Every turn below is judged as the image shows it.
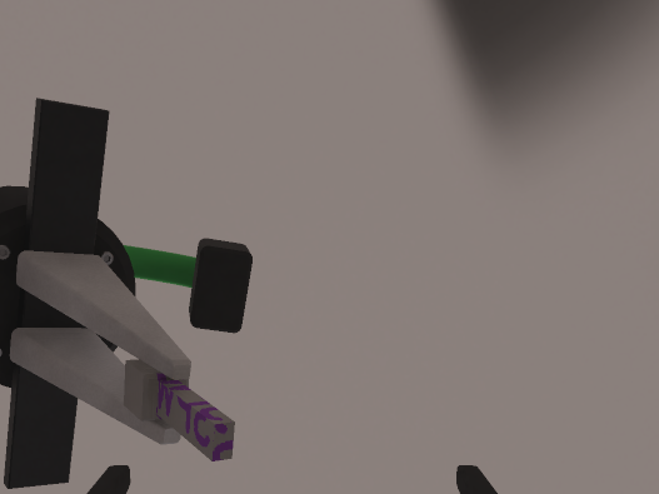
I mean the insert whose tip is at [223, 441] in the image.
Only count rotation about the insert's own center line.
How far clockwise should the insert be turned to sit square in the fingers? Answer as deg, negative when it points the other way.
4
